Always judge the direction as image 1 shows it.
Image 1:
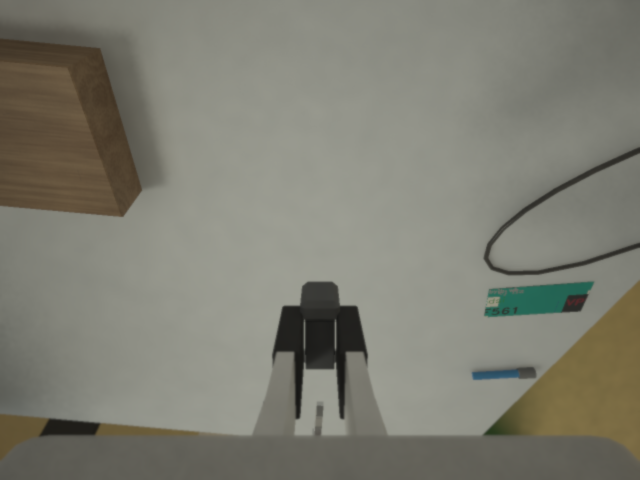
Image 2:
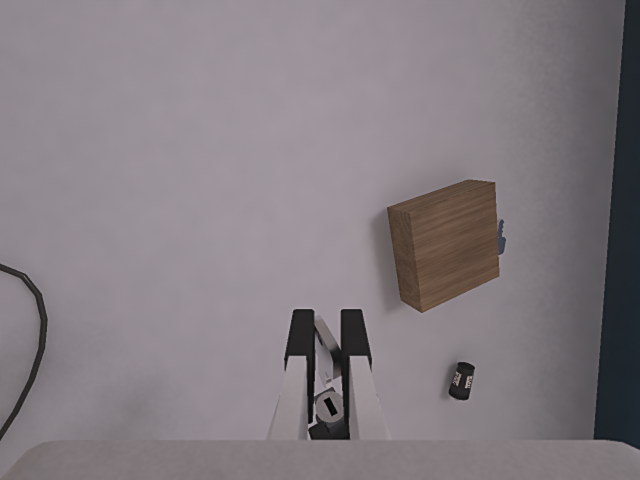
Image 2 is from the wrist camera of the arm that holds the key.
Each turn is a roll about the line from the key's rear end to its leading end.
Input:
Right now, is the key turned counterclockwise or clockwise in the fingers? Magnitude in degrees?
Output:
27 degrees clockwise
